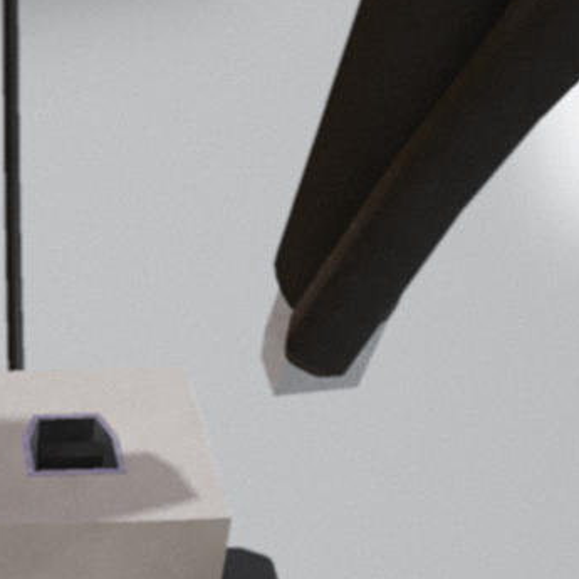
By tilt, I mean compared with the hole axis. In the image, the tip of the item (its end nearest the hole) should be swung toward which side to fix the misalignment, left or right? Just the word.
right
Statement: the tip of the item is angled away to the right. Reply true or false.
false
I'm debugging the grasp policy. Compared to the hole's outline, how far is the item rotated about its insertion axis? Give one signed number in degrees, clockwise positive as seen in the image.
-4.8°
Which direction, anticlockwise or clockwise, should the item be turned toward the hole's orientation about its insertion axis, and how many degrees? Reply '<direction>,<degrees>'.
clockwise,4.8
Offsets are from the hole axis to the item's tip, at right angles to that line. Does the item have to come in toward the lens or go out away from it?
out
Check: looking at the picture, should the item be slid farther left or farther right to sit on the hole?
Farther left
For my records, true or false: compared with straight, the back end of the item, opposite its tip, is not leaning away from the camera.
True
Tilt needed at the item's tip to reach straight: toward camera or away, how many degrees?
Toward, 16.7°
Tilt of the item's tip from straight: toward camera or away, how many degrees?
Away, 16.7°
